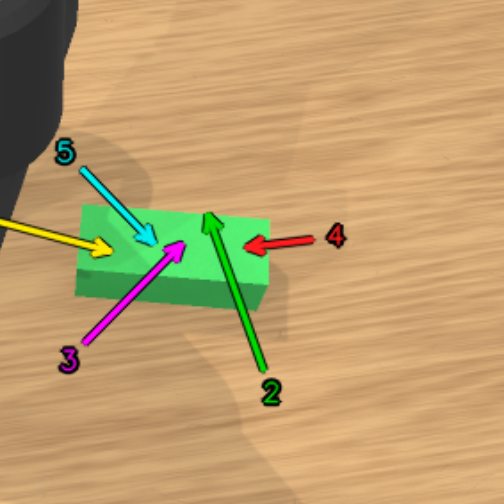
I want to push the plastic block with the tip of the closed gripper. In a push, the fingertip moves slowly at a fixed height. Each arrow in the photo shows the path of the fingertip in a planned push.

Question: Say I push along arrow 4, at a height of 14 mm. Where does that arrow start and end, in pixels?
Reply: From (311, 239) to (247, 247)

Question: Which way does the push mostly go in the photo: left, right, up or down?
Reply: left

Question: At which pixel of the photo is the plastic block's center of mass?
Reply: (170, 258)

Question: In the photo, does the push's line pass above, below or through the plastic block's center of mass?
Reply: Through it

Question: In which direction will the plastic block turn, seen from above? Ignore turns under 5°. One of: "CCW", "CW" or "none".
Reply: none
